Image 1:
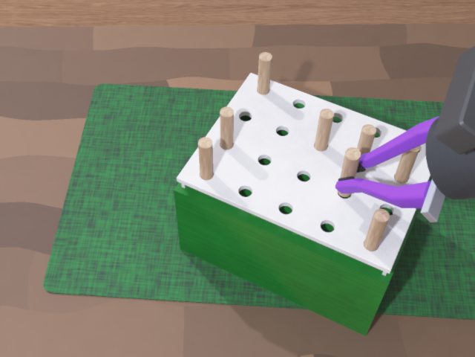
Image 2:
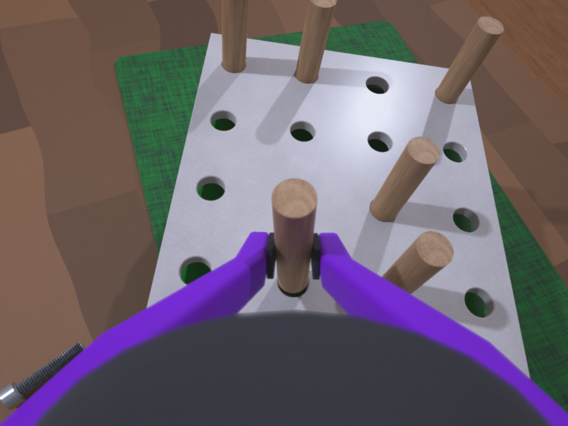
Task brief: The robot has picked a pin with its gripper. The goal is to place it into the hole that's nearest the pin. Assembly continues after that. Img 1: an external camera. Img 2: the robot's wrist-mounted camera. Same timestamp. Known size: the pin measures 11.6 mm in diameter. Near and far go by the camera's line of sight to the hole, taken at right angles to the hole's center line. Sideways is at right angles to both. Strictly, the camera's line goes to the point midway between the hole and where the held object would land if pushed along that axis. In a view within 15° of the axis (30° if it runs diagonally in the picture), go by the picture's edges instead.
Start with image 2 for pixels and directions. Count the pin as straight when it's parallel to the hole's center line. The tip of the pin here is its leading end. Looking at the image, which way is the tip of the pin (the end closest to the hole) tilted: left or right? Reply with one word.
right
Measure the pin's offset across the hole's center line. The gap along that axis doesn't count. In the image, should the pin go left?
No
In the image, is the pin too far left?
Yes
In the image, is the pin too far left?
Yes
